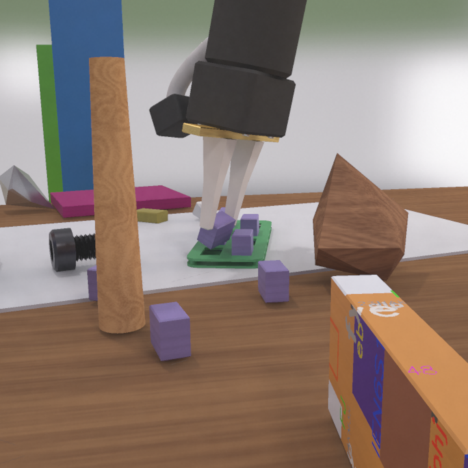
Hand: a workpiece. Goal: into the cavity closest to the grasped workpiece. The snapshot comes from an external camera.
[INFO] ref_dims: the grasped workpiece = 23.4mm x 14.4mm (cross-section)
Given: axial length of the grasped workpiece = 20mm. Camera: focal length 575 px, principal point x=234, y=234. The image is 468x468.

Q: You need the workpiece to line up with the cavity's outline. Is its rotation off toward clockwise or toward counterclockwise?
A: It's off toward clockwise.
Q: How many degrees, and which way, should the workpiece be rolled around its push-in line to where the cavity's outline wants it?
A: 28° counterclockwise.
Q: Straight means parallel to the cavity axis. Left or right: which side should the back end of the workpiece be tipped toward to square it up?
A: Left
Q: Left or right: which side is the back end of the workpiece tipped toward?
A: Right
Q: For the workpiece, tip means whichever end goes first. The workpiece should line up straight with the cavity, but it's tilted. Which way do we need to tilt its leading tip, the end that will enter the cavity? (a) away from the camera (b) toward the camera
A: b
